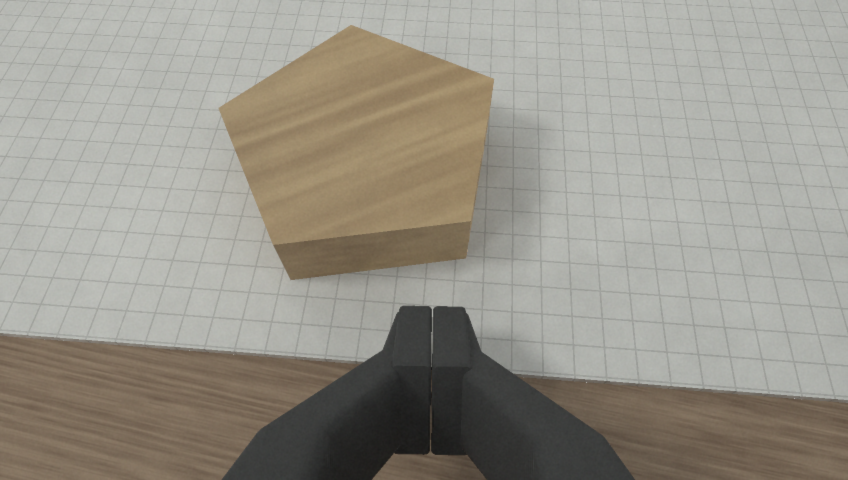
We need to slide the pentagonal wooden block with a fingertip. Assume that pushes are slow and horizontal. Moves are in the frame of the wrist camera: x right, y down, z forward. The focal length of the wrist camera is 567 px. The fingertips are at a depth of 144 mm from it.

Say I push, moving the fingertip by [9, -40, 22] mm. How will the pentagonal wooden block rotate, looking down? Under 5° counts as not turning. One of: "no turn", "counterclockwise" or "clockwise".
counterclockwise

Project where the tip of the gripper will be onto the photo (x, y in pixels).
[460, 195]

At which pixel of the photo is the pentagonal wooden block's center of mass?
[365, 150]

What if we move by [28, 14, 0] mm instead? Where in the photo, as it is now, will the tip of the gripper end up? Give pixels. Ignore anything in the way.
[543, 402]

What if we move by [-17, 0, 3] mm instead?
[366, 343]
